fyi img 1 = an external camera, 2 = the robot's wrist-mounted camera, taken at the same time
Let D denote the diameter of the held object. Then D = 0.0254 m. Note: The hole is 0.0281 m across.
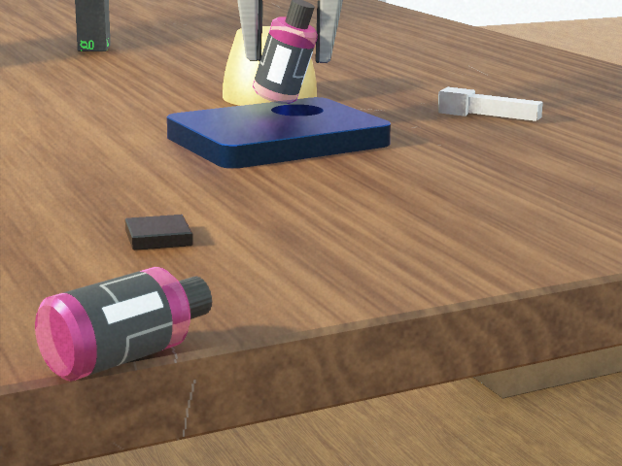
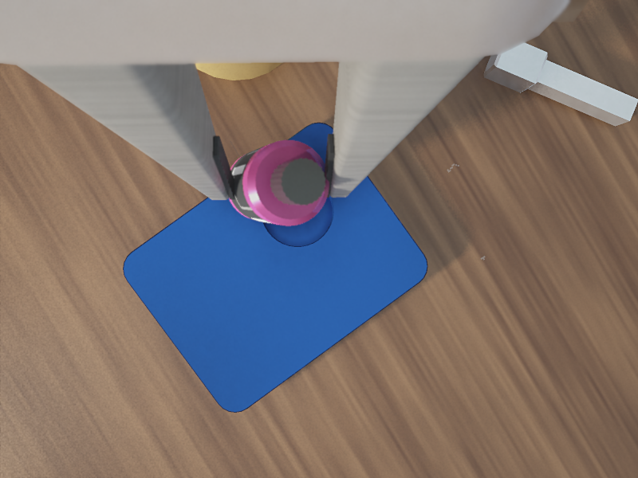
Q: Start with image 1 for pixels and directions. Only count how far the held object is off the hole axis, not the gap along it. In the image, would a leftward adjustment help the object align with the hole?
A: No
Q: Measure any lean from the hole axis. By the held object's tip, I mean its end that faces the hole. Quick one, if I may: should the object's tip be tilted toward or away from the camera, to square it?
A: Toward
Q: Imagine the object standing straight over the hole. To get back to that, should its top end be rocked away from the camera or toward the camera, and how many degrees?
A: Away from the camera, 6 degrees.
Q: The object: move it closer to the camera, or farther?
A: Closer
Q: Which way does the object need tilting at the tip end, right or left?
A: Right
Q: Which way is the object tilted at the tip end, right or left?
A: Left
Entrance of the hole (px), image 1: (297, 110)
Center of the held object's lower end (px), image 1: (273, 95)
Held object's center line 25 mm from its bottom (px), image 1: (287, 52)
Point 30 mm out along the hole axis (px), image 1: (297, 54)
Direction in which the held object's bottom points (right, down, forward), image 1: [-0.30, 0.86, 0.40]
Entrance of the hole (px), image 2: (297, 210)
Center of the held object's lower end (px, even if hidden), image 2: (259, 186)
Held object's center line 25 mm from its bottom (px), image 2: (277, 184)
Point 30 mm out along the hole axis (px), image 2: (296, 206)
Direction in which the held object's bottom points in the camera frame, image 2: [-0.33, -0.08, 0.94]
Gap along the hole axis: 5.5 mm
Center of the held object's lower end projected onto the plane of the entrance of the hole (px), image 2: (261, 187)
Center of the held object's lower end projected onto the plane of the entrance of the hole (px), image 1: (273, 105)
